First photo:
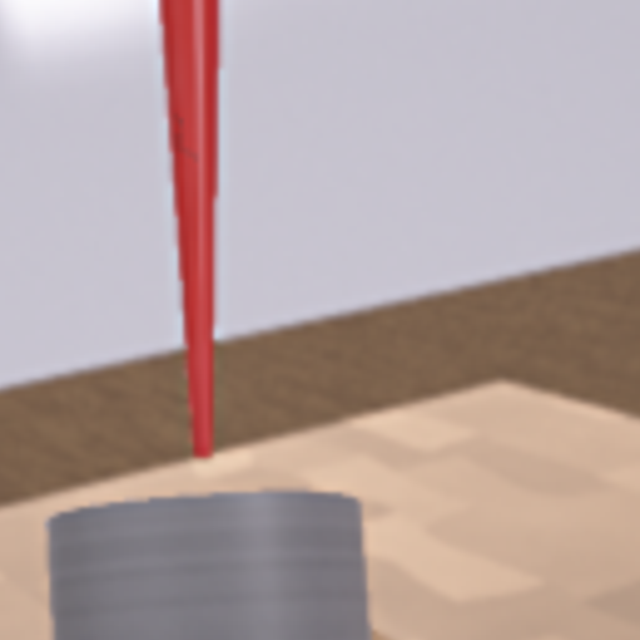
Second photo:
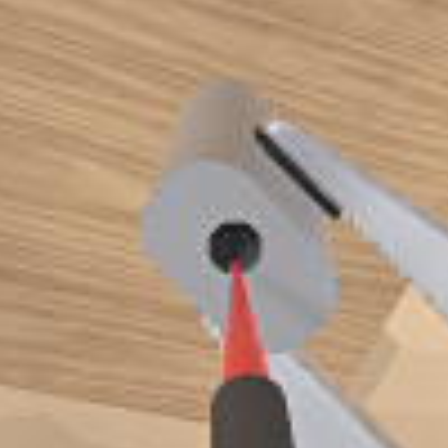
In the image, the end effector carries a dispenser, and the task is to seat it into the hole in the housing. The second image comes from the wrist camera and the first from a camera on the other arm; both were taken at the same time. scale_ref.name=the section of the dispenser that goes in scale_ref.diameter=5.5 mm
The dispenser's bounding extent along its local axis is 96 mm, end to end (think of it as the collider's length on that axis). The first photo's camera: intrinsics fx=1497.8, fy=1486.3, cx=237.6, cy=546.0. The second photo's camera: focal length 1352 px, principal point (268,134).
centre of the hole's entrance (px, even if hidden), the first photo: (222,527)
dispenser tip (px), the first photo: (202,458)
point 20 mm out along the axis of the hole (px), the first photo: (200,207)
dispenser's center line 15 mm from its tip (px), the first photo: (195,213)
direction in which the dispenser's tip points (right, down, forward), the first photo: [0.03, 1.00, -0.06]
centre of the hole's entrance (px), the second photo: (235,247)
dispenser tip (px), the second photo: (235,266)
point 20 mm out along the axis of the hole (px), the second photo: (230,294)
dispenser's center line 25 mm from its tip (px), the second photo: (241,331)
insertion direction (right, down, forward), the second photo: [0.00, -0.19, 0.98]
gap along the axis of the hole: 0.41 cm
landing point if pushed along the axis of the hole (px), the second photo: (235,257)
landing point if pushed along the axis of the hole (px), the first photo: (207,526)
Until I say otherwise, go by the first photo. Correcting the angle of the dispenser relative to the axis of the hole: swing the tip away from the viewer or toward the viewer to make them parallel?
toward
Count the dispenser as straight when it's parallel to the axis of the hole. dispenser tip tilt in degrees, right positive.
-2
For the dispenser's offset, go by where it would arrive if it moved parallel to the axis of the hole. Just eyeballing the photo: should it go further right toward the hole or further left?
It should go further right.
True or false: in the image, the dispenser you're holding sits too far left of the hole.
True
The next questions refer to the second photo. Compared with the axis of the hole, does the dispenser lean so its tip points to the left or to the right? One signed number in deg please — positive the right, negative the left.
-3
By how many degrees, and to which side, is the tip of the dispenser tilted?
3° to the left
